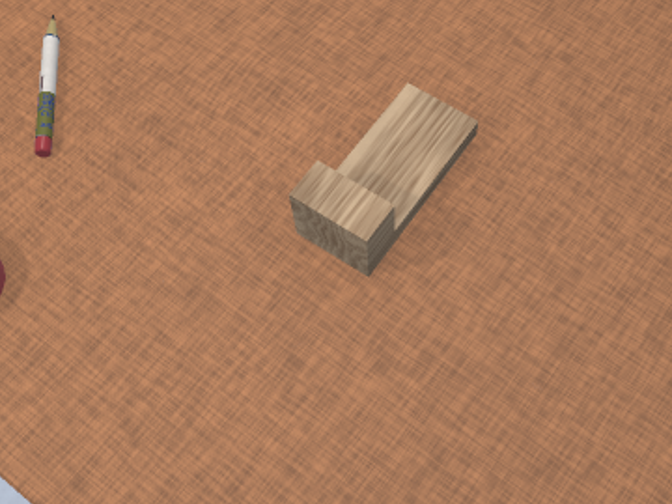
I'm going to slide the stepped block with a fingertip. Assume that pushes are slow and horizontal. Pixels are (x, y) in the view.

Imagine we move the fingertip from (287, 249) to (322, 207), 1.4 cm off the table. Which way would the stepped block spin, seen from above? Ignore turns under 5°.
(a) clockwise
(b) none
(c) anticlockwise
a
